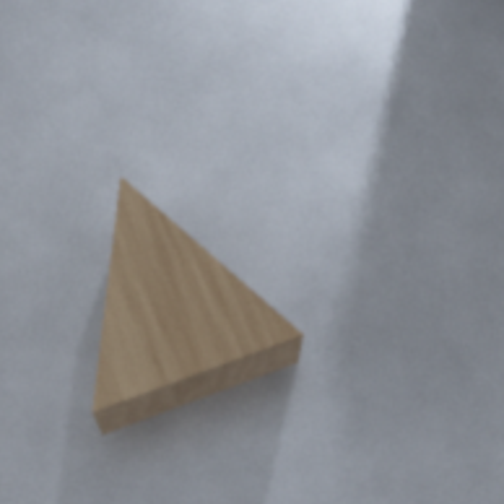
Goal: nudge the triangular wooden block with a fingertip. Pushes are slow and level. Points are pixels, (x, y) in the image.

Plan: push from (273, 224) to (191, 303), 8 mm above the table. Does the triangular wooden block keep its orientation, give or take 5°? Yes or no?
Yes
